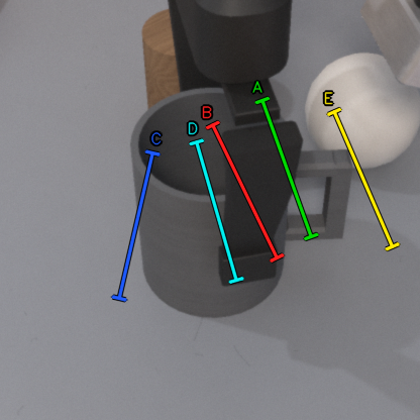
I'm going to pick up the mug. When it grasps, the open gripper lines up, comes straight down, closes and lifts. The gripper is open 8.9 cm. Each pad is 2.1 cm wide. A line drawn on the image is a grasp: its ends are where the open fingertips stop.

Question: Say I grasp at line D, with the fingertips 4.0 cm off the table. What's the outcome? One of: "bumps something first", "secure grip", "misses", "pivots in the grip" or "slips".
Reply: secure grip
